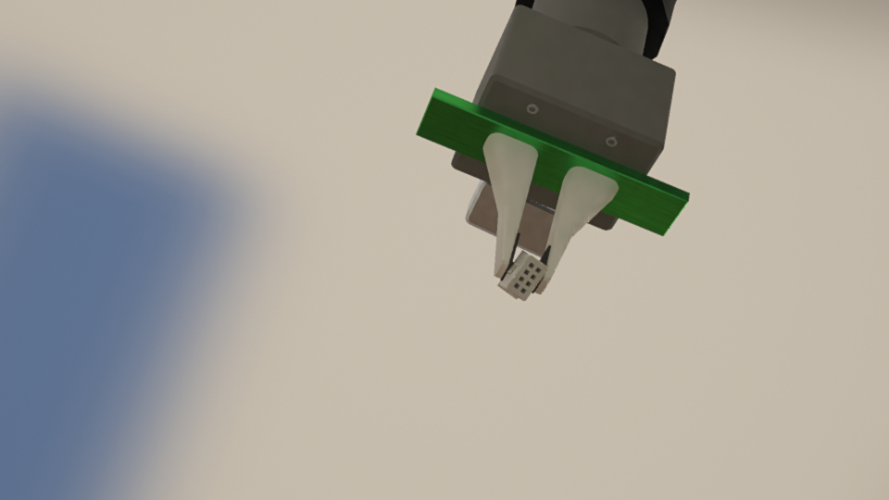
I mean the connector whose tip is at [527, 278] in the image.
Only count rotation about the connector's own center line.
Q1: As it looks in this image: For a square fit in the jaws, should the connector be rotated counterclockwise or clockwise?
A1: Counterclockwise
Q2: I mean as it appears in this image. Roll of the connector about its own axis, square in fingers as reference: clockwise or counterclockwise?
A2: Clockwise
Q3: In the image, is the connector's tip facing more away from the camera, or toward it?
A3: Toward
